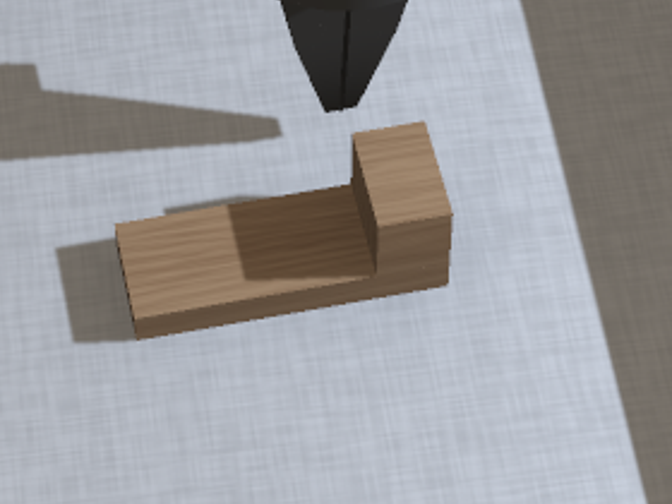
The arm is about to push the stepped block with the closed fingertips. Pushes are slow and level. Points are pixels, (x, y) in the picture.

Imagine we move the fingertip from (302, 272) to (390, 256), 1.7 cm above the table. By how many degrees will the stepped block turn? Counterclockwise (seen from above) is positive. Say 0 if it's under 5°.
8
